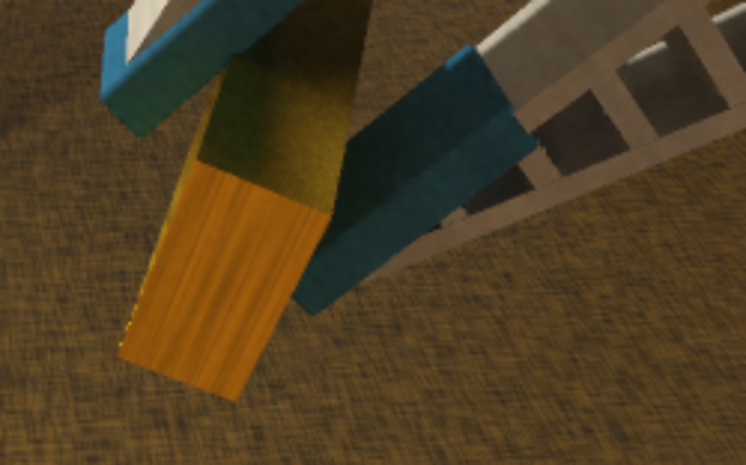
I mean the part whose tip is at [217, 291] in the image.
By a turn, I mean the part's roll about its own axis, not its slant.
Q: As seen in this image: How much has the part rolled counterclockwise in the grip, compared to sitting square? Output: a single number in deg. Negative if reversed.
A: 29
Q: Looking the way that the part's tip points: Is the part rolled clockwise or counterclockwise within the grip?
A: clockwise
